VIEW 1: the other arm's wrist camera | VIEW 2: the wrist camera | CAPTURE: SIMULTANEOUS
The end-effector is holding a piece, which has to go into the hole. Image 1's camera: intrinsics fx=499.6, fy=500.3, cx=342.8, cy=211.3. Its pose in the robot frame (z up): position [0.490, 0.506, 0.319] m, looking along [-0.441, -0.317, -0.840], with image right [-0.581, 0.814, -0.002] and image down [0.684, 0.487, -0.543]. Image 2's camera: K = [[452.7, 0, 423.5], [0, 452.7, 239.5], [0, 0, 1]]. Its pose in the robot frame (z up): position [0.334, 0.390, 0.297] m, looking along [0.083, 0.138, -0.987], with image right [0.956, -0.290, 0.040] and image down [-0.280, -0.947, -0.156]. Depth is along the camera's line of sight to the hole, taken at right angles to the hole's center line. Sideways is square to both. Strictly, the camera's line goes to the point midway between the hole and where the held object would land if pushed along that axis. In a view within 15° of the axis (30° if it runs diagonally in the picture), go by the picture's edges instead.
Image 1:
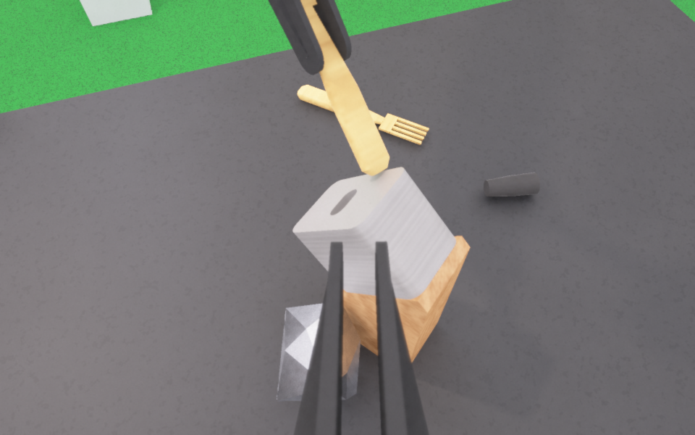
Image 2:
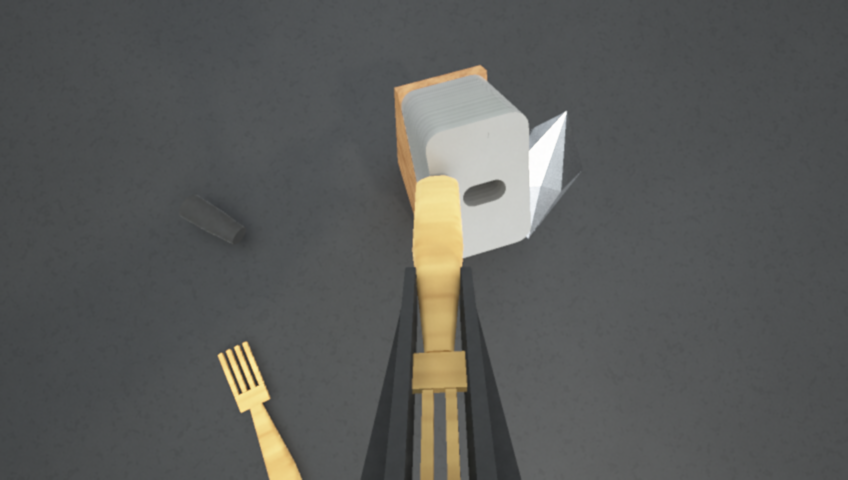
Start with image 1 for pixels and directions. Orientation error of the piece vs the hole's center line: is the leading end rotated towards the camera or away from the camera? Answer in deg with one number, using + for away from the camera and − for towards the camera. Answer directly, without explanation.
-8
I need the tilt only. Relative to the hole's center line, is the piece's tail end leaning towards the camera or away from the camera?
away
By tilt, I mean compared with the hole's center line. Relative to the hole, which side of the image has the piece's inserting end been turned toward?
Left
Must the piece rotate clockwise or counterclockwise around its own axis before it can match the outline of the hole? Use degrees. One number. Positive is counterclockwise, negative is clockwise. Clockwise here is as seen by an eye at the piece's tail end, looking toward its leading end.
+4
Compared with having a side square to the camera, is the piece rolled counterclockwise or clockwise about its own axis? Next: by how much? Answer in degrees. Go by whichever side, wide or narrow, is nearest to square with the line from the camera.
counterclockwise, 33 degrees
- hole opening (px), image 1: (343, 202)
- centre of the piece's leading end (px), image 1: (379, 171)
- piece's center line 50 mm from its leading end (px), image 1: (335, 74)
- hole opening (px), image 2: (484, 193)
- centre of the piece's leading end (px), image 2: (437, 181)
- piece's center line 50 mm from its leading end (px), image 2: (438, 269)
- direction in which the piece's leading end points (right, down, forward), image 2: [0.02, -0.64, 0.77]
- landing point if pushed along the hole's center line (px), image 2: (436, 179)
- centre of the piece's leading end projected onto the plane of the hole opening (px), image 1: (380, 173)
